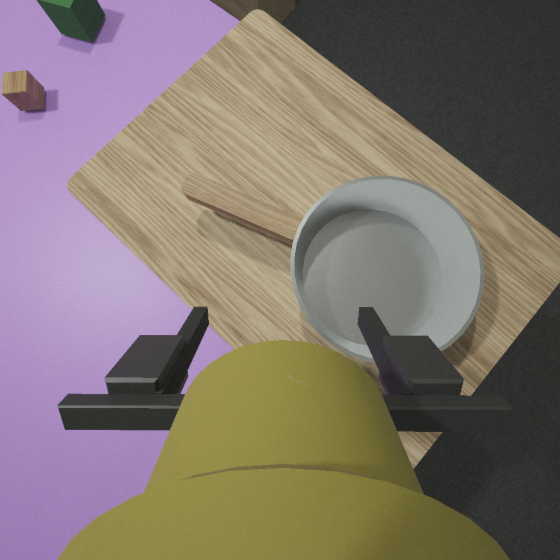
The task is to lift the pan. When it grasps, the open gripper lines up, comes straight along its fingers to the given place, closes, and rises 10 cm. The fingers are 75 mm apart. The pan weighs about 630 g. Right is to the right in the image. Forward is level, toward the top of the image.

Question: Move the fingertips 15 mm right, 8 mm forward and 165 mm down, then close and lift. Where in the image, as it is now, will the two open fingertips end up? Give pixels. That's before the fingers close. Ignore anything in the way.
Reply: (260, 317) and (334, 317)

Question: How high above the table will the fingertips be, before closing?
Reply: -8 mm

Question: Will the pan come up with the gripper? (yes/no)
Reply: no
